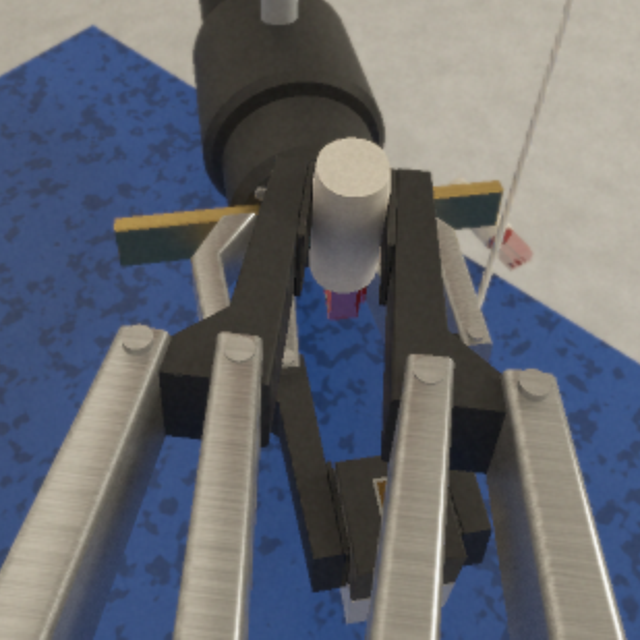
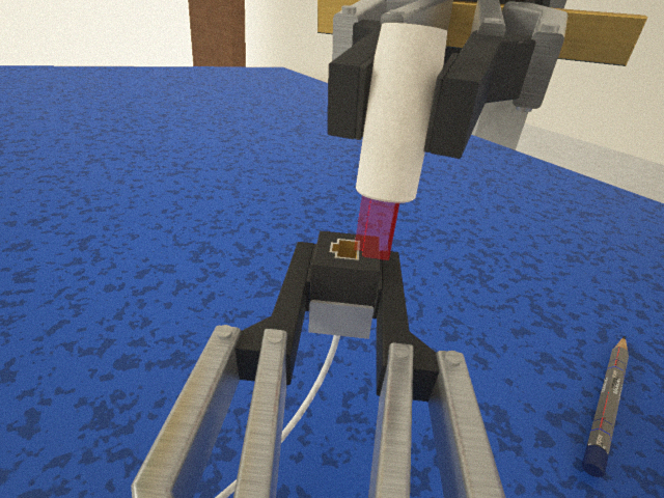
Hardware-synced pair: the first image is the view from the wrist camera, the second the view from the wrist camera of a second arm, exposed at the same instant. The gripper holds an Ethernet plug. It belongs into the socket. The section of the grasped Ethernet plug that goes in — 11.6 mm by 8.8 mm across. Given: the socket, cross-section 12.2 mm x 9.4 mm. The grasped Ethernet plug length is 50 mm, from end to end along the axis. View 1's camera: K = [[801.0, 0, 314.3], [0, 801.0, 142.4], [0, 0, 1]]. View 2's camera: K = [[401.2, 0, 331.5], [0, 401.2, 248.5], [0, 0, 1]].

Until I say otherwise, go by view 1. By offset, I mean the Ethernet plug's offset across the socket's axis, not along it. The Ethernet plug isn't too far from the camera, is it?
Yes, it is.
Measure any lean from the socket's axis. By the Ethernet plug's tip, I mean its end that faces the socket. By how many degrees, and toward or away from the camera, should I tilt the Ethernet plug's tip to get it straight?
8.0 degrees, toward the camera.
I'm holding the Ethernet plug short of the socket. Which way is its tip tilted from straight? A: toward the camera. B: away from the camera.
B
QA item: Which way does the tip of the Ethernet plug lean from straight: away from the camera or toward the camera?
The tip leans 8.0° away from the camera.
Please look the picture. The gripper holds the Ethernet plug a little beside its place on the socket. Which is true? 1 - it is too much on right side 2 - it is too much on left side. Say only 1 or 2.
2
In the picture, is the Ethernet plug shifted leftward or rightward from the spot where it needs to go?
It's shifted leftward.
